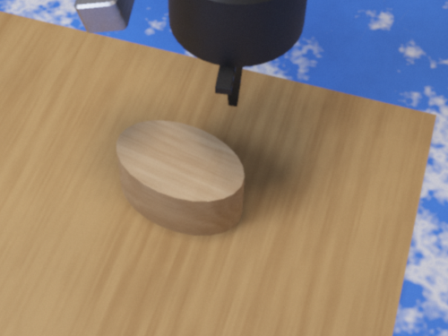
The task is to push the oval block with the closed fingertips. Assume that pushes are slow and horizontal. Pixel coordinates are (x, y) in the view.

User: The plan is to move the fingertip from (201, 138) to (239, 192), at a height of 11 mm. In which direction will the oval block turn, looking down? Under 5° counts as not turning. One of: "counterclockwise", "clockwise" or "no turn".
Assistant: clockwise
